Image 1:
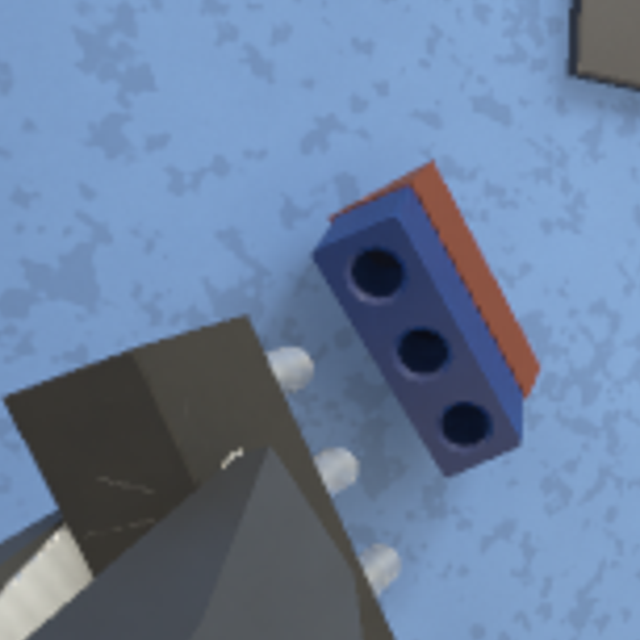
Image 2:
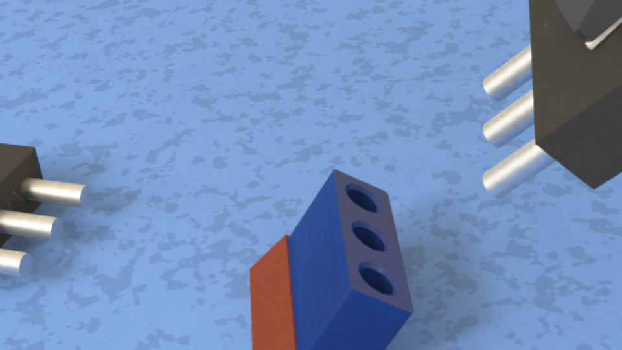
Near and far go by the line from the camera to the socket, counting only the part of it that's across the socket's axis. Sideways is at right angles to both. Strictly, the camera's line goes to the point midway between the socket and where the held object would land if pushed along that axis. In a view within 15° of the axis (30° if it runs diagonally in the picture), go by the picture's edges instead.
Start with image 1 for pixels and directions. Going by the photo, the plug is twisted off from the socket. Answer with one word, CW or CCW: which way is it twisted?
CW

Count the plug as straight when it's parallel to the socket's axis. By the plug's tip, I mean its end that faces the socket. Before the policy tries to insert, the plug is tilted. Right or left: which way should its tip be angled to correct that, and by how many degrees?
Left, 18 degrees

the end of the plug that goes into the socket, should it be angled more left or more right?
left

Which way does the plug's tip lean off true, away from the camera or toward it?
Away

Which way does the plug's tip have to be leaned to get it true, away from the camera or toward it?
Toward

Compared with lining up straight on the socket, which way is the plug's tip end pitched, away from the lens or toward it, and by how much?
Away from the lens, 4°

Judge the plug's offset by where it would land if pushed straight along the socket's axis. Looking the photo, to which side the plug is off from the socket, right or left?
Left

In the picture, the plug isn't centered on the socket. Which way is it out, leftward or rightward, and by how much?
Leftward, 5.6 mm

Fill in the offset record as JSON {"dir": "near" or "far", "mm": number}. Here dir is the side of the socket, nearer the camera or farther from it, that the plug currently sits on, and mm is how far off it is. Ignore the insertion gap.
{"dir": "far", "mm": 5.3}
